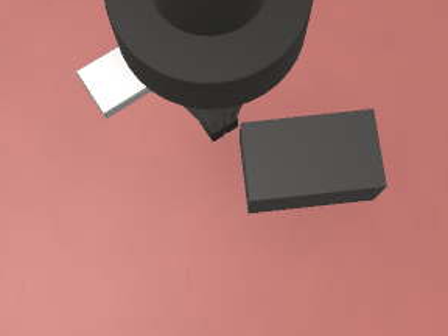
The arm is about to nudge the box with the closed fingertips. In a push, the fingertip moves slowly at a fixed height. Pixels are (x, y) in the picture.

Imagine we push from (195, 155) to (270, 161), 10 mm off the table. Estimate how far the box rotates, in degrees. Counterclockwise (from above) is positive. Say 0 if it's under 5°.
0
